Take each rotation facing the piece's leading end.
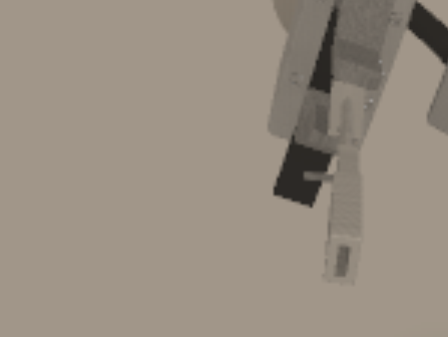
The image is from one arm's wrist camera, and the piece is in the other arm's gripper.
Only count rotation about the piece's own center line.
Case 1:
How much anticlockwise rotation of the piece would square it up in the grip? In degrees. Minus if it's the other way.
-14
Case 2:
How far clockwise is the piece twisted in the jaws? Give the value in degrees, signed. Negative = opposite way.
-14
